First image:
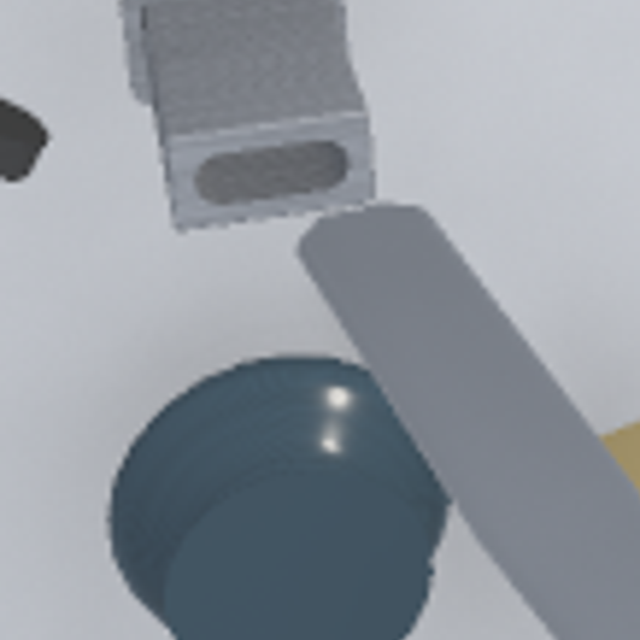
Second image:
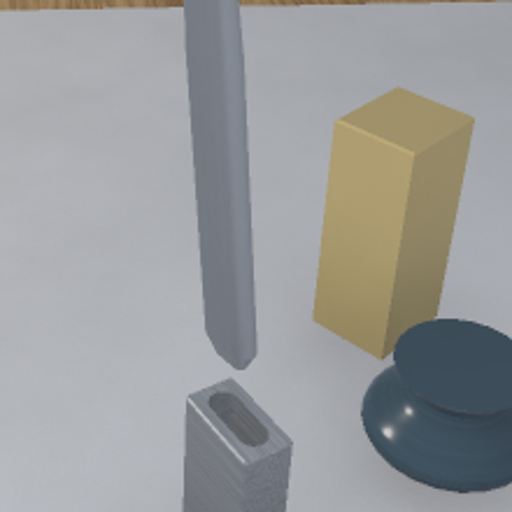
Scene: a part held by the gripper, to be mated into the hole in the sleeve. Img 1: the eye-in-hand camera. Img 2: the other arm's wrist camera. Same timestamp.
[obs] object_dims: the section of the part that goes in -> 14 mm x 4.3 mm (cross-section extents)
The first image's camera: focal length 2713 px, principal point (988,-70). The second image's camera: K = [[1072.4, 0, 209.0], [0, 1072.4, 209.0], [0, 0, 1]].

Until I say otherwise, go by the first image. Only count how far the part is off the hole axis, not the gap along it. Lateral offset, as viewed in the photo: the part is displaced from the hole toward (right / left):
Right

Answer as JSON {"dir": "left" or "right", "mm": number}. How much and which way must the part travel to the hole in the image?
{"dir": "left", "mm": 6}

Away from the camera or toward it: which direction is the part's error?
Away from the camera.

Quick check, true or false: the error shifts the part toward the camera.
False

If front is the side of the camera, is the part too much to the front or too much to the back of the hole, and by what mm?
Too much to the back, 4 mm.

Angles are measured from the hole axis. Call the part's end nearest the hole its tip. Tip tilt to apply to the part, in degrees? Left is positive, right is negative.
-8.4°
